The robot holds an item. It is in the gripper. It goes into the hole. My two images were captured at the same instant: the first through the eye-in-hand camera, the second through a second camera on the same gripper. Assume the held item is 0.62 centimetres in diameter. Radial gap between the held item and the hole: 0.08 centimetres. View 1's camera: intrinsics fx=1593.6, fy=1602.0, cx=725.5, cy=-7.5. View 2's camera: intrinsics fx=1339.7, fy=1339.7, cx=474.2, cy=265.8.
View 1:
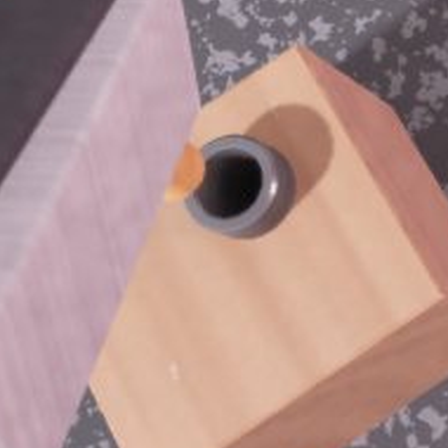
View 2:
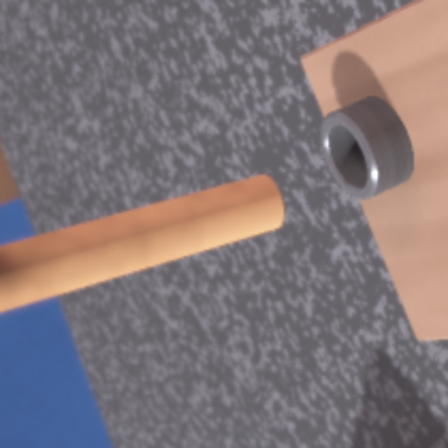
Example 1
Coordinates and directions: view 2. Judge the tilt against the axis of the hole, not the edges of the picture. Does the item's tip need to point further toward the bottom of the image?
No
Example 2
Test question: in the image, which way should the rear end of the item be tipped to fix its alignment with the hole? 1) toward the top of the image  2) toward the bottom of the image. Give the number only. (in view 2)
2
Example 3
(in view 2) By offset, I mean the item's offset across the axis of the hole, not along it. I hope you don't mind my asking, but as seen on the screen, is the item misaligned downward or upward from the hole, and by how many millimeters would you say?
Downward, 1 mm
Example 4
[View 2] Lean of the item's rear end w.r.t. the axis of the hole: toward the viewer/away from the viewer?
toward
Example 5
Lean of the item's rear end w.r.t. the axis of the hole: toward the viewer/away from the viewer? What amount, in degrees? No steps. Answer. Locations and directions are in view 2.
4° toward
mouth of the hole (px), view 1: (228, 182)
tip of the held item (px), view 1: (174, 170)
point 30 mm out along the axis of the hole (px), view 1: (89, 123)
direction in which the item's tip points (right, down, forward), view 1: [-0.01, 0.30, 0.95]
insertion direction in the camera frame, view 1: [0.13, 0.29, 0.95]
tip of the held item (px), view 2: (268, 201)
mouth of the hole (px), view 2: (346, 157)
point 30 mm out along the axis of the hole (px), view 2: (111, 259)
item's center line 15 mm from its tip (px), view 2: (145, 237)
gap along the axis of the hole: 11 mm
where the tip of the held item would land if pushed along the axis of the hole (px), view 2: (350, 165)
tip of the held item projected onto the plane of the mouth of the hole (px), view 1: (221, 189)
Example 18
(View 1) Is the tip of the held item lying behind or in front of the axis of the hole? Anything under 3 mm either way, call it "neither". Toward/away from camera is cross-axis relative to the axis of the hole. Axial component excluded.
neither
